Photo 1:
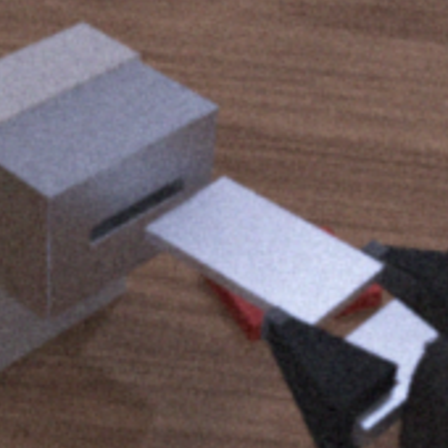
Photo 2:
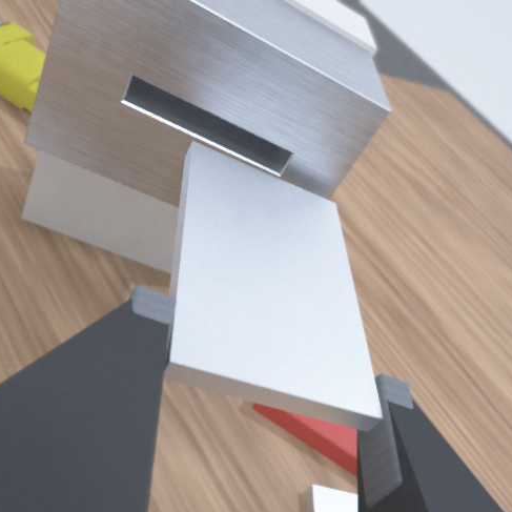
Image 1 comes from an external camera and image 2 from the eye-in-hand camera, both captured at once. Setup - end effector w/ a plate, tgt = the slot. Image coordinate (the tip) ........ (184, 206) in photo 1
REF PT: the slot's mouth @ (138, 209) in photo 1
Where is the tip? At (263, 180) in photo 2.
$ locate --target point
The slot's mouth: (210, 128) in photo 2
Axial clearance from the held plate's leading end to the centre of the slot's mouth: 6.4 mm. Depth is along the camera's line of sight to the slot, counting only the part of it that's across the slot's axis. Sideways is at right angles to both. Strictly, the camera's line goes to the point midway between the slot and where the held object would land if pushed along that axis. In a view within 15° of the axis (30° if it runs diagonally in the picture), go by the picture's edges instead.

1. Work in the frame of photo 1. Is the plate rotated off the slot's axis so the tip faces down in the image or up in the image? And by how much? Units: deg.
2 degrees down
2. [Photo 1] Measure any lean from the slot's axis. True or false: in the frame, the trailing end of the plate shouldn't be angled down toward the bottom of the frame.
False
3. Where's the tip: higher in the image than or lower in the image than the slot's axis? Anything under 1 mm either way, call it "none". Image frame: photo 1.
Higher
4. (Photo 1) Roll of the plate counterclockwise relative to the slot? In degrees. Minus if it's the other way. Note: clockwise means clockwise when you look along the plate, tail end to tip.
0
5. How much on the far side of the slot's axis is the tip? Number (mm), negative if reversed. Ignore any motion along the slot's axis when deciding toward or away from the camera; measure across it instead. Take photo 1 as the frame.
16
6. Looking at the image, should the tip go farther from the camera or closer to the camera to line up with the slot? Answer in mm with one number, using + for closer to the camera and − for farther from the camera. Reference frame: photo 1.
16
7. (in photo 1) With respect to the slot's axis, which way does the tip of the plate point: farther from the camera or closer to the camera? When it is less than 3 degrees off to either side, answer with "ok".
ok
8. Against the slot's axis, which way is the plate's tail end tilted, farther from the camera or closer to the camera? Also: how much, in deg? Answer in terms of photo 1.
2 degrees farther
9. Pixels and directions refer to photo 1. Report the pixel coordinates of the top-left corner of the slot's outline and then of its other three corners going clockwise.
(92, 228), (183, 176), (181, 192), (91, 244)
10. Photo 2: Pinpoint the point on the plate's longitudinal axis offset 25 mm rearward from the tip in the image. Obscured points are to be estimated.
(267, 234)
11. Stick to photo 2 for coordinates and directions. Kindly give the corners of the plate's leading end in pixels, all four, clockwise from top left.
(192, 140), (335, 202), (326, 216), (185, 156)
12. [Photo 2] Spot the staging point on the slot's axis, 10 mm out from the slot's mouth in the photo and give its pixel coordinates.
(208, 145)
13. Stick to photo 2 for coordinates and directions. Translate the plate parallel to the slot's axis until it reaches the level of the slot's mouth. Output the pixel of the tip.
(263, 169)
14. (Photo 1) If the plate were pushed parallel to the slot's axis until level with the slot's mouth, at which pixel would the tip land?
(172, 199)
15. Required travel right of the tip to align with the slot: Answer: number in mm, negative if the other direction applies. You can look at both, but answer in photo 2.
-16
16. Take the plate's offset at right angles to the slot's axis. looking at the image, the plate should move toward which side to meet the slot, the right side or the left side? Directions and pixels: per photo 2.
the left side
